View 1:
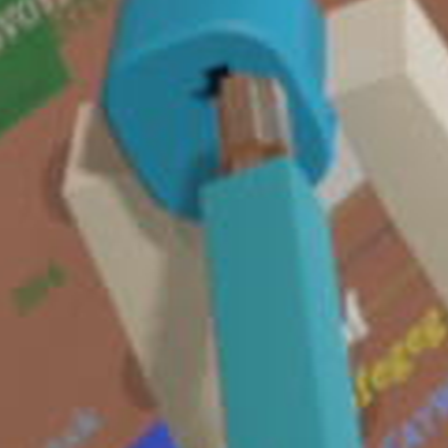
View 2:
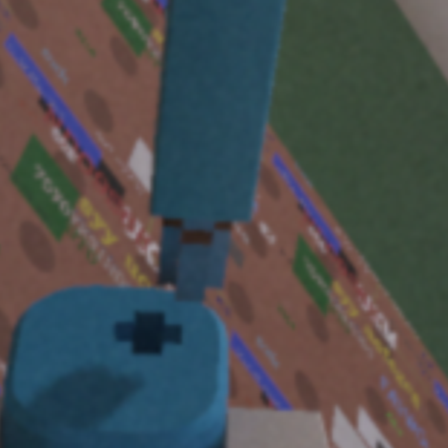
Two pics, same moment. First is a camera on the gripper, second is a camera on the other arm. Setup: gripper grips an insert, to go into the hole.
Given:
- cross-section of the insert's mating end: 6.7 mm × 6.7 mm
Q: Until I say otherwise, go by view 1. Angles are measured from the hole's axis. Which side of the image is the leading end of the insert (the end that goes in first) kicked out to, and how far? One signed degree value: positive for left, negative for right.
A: 9°
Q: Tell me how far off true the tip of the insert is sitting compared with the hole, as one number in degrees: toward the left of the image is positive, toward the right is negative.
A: 9°
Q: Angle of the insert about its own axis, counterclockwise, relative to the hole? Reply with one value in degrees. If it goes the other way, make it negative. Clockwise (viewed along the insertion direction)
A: 1
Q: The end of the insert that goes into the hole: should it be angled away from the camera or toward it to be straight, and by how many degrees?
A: Away from the camera, 12°
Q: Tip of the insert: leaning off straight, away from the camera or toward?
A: Toward
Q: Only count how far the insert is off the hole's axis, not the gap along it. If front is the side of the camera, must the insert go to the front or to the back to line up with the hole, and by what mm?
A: To the back, 4 mm.
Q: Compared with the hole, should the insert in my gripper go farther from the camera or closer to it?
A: It should go farther from the camera.
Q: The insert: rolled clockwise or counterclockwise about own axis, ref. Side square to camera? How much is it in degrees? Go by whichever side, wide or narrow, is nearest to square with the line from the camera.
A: Counterclockwise, 21 degrees
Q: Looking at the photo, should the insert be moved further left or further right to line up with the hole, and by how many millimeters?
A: Further left, 2 mm
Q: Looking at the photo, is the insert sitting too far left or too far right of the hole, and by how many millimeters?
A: Too far right, 2 mm
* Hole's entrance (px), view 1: (226, 93)
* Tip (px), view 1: (248, 94)
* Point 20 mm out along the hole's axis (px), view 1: (213, 202)
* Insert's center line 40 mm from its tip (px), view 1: (289, 409)
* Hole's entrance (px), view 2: (148, 332)
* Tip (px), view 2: (190, 276)
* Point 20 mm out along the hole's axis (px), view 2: (156, 168)
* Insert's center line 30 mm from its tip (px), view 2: (215, 68)
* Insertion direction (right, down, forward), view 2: [-0.08, 0.86, 0.50]
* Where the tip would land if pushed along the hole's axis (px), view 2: (187, 321)
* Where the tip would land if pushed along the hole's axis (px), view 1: (251, 65)
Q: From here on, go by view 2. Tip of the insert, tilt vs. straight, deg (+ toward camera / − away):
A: -15°
